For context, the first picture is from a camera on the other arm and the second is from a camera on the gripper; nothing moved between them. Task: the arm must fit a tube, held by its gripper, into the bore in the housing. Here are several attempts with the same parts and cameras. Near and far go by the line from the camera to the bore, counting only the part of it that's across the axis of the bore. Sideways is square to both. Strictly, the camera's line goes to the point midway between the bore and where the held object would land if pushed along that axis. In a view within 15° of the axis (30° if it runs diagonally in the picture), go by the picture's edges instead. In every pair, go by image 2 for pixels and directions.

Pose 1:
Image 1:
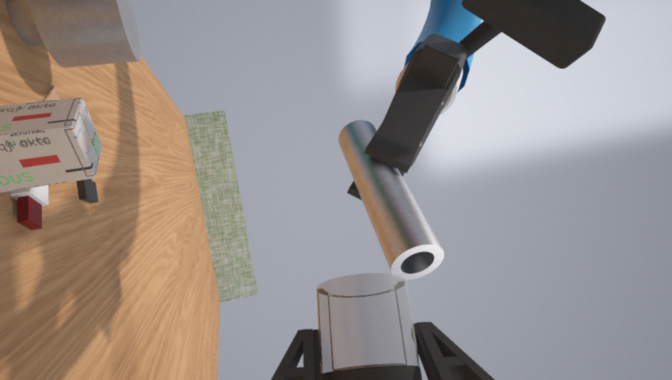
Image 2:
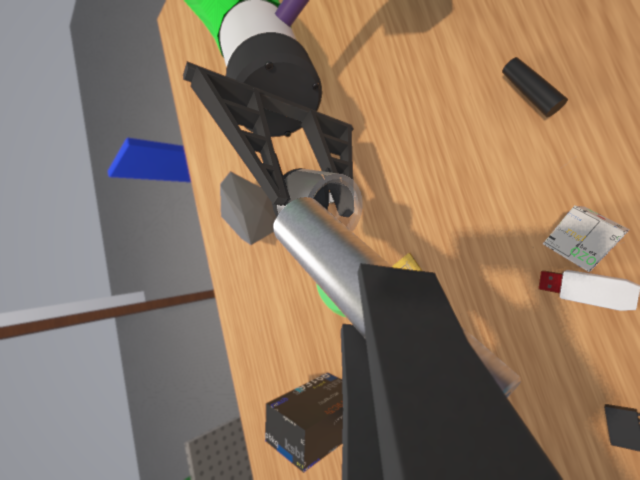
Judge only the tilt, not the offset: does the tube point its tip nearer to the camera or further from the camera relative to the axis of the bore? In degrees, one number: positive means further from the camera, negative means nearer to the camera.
-11

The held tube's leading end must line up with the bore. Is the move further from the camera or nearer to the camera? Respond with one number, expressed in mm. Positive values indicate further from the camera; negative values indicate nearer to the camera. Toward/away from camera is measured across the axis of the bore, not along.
23.9
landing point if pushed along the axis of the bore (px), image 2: (286,216)
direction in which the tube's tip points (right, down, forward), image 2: [-0.56, -0.55, 0.62]

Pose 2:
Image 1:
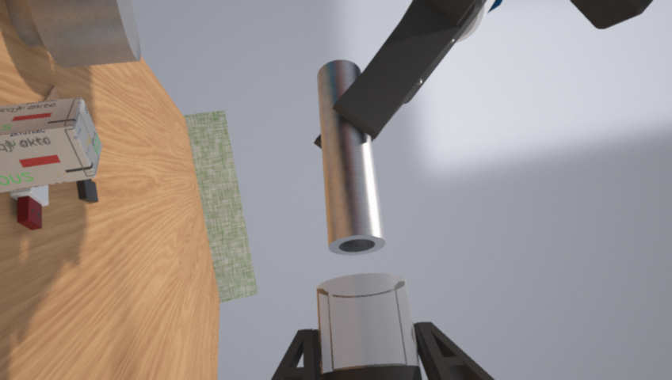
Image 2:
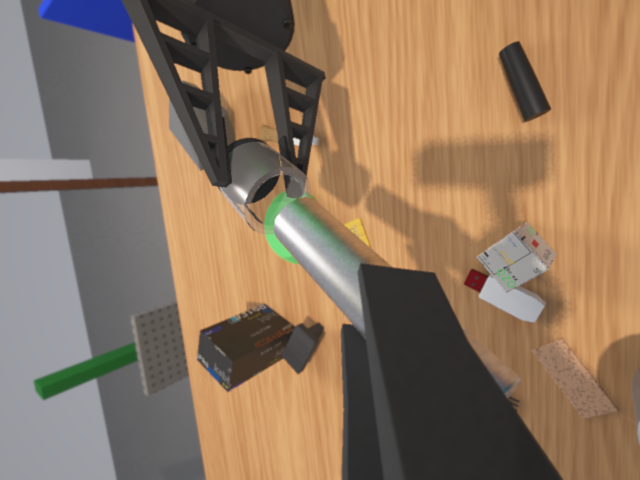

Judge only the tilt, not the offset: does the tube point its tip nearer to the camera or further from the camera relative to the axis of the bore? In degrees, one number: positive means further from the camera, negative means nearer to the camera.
0

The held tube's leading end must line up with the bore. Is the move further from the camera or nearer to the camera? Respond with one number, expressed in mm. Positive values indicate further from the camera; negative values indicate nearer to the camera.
0.0
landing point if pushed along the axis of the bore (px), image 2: (279,202)
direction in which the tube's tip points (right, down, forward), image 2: [-0.56, -0.55, 0.62]

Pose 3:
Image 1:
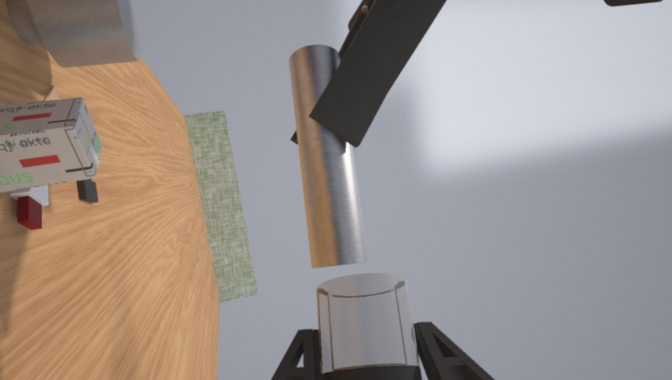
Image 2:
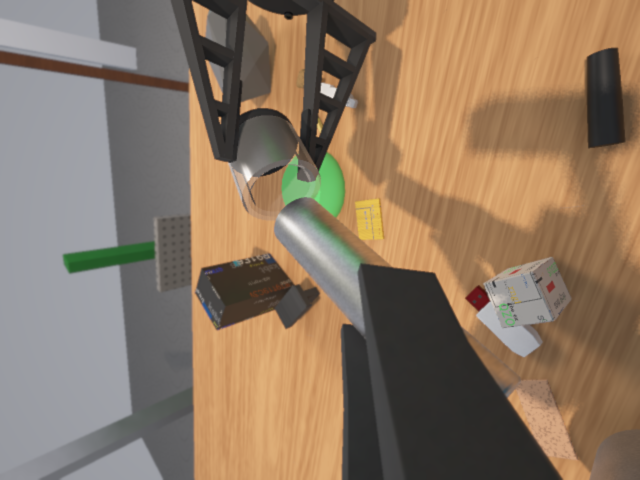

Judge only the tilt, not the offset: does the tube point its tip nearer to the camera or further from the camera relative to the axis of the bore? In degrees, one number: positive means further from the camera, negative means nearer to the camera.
9

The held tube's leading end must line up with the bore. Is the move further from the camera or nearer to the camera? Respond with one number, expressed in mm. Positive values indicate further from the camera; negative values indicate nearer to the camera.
-8.6
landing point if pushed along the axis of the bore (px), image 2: (290,203)
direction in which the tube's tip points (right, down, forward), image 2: [-0.56, -0.55, 0.62]
